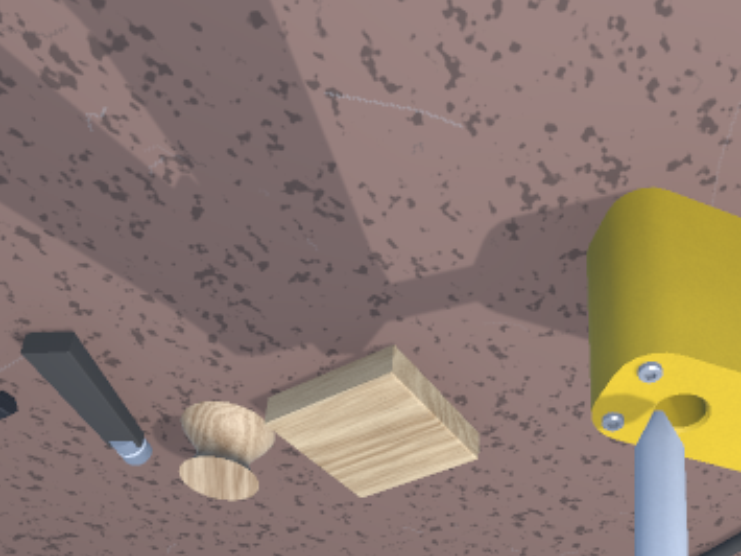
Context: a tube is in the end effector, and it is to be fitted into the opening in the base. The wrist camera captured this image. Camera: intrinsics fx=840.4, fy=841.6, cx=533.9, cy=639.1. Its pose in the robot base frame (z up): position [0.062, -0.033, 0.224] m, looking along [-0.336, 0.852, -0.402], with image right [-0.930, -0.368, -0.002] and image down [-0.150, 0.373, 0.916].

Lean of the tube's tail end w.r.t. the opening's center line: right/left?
Left
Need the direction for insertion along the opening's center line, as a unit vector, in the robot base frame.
[0.00, 0.00, -1.00]
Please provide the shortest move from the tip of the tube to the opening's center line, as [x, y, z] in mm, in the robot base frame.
[-5.7, 1.3, 0.0]
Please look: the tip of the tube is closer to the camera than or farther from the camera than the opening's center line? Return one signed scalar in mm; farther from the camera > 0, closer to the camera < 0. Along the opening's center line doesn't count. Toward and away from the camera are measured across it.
-4
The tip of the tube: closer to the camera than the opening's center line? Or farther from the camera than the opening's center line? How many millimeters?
Closer, 4 mm
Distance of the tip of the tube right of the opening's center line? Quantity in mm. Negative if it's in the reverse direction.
-4
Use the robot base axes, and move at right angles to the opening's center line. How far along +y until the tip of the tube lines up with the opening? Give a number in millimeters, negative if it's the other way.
1
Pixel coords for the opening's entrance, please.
(680, 414)
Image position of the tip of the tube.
(658, 414)
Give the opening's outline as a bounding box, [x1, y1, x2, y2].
[653, 396, 707, 431]
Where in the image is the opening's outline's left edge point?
(653, 417)
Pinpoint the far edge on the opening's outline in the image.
(681, 430)
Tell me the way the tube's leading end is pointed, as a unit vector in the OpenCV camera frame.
[0.04, -0.92, 0.40]
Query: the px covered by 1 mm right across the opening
5.2
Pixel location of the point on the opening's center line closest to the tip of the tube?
(681, 425)
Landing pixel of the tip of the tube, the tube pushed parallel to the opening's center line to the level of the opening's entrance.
(657, 403)
